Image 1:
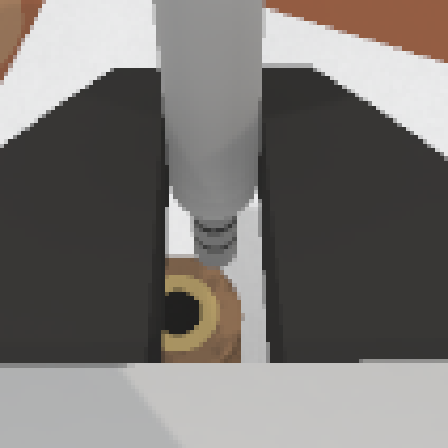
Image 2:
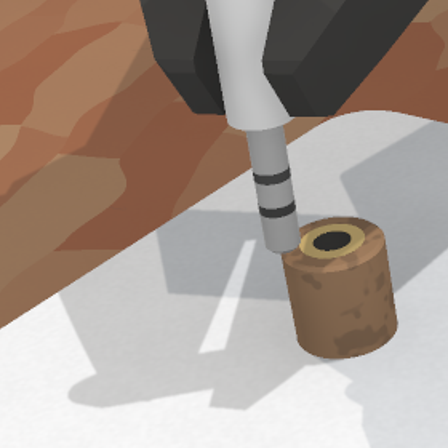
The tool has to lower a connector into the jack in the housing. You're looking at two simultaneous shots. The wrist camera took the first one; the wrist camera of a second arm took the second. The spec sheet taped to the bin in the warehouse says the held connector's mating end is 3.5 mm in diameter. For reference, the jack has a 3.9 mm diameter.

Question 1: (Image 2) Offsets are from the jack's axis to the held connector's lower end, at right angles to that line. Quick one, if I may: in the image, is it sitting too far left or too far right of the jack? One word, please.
left
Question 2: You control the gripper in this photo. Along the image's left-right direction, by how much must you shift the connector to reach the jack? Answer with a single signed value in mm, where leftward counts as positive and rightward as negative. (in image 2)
-4.8 mm
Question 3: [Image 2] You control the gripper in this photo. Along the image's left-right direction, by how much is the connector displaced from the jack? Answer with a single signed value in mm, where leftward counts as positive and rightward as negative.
+4.8 mm
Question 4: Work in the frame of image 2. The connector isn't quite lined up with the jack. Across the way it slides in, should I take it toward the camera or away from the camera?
away
